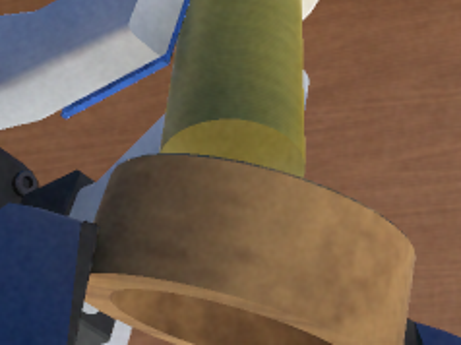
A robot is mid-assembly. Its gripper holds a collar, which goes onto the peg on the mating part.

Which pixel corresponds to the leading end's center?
[260, 219]
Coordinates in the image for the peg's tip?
[231, 168]
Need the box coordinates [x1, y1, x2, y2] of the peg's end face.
[158, 119, 304, 213]
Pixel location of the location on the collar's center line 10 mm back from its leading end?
[231, 333]
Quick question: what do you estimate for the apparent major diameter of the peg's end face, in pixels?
147
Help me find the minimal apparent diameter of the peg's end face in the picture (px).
94
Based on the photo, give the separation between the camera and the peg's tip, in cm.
9.7 cm
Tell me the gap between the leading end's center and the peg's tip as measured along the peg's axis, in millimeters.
10.3
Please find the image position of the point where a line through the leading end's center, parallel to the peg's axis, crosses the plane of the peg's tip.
[263, 133]
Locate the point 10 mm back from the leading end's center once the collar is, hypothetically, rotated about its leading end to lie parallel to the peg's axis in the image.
[257, 323]
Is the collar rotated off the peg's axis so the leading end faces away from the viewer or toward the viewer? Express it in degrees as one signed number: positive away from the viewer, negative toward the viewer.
-18
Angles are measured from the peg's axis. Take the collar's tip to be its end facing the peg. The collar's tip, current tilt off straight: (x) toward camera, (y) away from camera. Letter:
x
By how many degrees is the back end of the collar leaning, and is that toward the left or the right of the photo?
12°, toward the left.
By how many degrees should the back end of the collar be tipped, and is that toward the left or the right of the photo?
12°, toward the right.
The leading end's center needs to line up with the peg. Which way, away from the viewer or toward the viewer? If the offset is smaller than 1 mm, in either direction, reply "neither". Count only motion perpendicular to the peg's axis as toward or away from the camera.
Away
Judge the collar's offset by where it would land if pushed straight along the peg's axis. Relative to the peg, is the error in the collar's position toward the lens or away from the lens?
Toward the lens
